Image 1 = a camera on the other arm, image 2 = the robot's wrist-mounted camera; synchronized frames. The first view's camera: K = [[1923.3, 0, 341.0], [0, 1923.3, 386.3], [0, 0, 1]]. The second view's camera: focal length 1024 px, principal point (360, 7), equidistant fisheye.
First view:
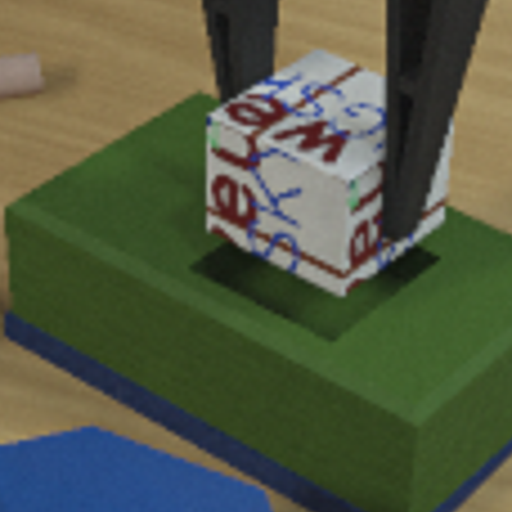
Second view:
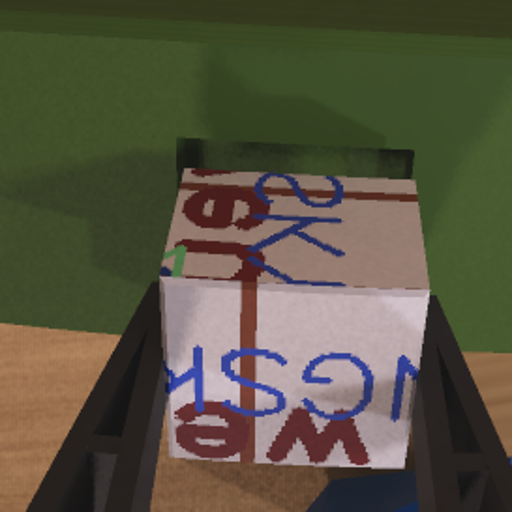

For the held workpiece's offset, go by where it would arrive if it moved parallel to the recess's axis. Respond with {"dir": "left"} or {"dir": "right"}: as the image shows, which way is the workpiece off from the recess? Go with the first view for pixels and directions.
{"dir": "right"}
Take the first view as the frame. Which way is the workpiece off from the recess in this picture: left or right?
right
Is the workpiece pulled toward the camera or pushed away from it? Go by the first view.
pushed
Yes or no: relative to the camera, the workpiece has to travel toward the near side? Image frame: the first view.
Yes
